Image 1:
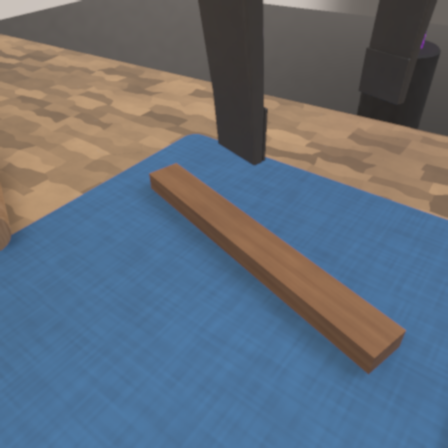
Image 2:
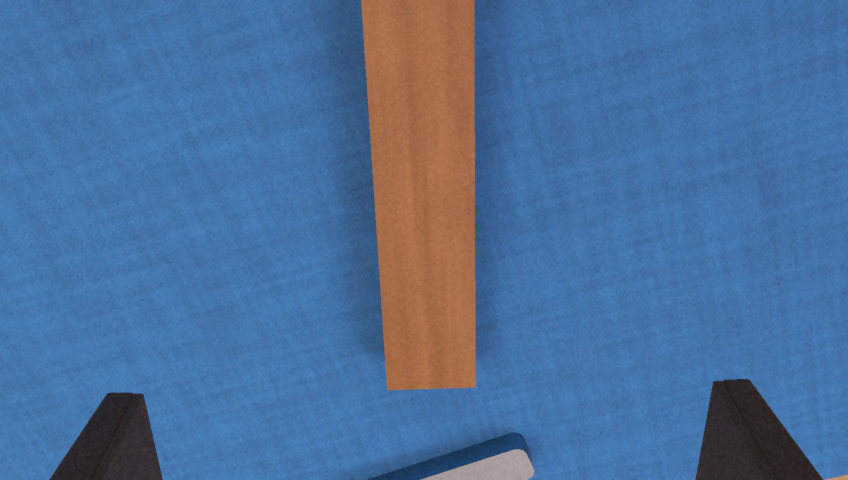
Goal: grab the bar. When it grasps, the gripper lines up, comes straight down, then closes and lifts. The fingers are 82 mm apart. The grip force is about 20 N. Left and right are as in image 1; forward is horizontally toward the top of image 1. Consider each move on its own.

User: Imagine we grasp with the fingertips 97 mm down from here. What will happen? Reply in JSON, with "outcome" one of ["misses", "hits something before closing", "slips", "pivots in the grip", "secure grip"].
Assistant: {"outcome": "secure grip"}

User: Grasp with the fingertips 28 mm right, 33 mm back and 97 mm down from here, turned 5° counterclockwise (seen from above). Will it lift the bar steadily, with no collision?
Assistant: Yes

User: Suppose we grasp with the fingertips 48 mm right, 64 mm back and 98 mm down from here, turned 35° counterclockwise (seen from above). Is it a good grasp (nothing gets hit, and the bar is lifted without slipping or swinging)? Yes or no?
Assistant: No

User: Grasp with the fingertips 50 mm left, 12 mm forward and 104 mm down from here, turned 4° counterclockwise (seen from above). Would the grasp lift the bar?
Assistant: No

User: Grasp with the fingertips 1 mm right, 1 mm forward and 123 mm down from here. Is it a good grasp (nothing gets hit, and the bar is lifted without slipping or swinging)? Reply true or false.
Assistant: false

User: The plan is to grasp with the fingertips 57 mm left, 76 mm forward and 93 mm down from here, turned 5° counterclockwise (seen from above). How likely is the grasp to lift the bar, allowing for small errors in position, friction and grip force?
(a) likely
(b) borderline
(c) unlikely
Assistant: b
